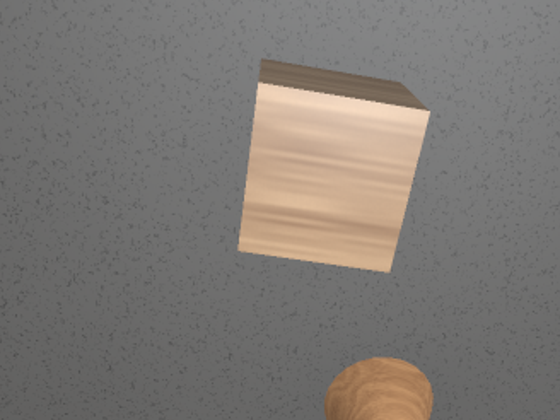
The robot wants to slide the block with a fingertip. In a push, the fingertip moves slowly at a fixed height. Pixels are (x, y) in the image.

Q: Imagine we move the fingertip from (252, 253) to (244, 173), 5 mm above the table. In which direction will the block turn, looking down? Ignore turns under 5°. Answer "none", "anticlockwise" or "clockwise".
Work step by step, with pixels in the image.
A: In the image, it goes mostly up.
The center of mass is at (323, 162). Projected to the push's height, it's at (319, 146).
The push's line passes left of the center of mass.
Pushing up, left of the center of mass, turns it clockwise.
Answer: clockwise
